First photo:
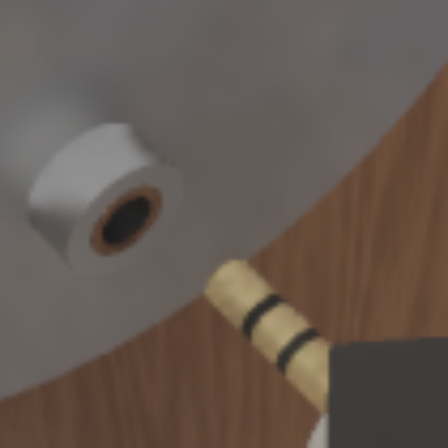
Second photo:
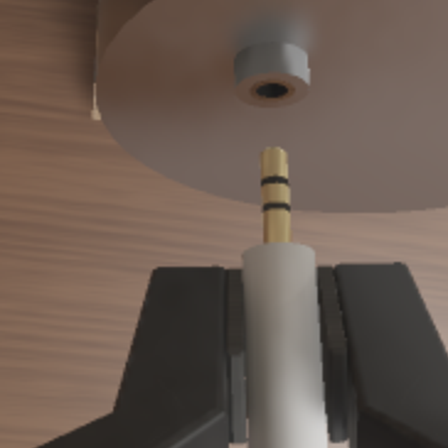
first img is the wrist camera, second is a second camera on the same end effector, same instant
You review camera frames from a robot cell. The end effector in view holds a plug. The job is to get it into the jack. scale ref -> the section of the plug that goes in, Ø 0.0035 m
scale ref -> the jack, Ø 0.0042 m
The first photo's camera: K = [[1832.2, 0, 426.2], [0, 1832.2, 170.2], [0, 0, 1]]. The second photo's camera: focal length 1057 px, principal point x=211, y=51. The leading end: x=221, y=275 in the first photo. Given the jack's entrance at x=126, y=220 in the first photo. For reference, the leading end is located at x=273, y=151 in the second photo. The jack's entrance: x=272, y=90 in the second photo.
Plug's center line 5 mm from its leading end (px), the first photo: x=269, y=322
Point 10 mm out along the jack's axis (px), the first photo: x=218, y=314
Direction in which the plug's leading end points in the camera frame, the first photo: [-0.68, -0.60, 0.43]
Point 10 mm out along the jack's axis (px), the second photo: x=275, y=159
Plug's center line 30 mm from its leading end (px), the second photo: x=284, y=387
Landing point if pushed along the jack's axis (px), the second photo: x=270, y=97
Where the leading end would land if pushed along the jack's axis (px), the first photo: x=149, y=203
